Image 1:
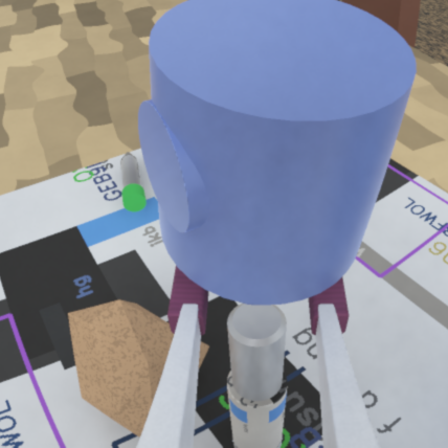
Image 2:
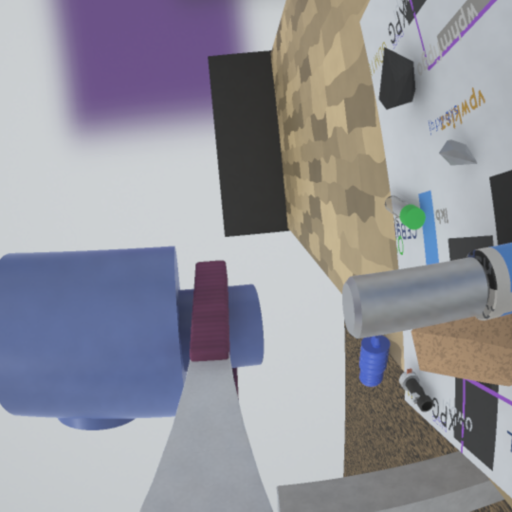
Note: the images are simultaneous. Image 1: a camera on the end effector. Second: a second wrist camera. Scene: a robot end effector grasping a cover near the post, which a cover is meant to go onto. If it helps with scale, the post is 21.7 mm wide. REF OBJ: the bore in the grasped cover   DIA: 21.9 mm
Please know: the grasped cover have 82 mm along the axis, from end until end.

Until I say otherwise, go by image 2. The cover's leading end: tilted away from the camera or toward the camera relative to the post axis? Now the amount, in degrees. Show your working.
If it were straight, the cover would be seen about 89° from end-on
It's seen about 82° from end-on
Its rear end leans 89 - 82 = 7° toward the camera, so its leading end points away from the camera
Answer: Away, 7°
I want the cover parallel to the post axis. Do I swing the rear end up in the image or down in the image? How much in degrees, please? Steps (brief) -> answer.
Leading end at (256, 324)
50 mm back along its center line: (106, 334)
If it were straight, that would be at (110, 332)
The difference has a component of 2.0 px down in the image
At about 2.9 px/mm, that's 2.0 / 2.9 = 0.7 mm
Its rear end leans asin(0.7 / 50) = 1° that way, so its leading end points up in the image
Answer: Up, 1°
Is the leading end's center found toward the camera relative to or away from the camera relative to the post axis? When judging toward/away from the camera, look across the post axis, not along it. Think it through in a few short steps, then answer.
Image 2: leading end at (256, 324), post at (348, 308)
Image 1: leading end at (255, 269), post at (256, 319)
Let g be the gap along the axis, d the offset away from image 2's camera, and s the offset downward in image 2
s ≈ 1.8 mm
In image 2 it looks 30.5 mm out along the axis: 0.98 g + 0.22 d = 30.5
In image 1 it looks -0.6 mm across the axis (right is positive): -0.71 d - 0.7 s = -0.6
Solving: g = 31.3 mm, d = -0.9 mm
Answer: Toward
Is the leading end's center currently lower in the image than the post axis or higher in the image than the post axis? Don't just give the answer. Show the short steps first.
Leading end at (256, 324), post at (348, 308)
Gap along the axis ≈ 31.5 mm
Pushed straight on, it lands at (349, 313)
Its miss has a component of 5.4 px down in the image
Scale that way ≈ 2.9 px/mm
Offset = 5.4 / 2.9 = 1.9 mm
Answer: Lower
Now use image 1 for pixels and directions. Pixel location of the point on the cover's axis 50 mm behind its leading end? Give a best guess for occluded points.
(270, 153)
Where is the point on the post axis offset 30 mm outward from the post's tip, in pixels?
(256, 267)
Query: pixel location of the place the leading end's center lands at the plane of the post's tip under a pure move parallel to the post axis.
(255, 324)
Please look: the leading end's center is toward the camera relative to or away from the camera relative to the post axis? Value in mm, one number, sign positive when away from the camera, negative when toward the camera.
-2.1
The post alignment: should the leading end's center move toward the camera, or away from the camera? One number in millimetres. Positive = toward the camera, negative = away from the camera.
-2.1
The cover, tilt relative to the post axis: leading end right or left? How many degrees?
Left, 5°
